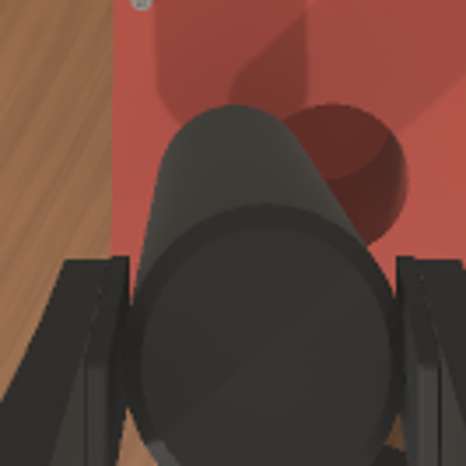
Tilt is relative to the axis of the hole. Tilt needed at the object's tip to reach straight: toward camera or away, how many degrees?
Toward, 16°

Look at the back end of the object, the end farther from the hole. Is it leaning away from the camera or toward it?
Toward it

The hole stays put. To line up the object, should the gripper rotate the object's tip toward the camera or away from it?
Rotate the tip 16° toward the camera.

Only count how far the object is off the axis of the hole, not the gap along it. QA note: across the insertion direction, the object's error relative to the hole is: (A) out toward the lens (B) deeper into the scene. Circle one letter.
A

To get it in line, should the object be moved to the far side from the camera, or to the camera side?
To the far side from the camera, 3.0 mm.

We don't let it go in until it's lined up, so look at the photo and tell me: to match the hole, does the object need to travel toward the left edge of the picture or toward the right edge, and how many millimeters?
Toward the right edge, 19.1 mm

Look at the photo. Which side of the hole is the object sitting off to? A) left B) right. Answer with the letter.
A

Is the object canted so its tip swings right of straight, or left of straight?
Left
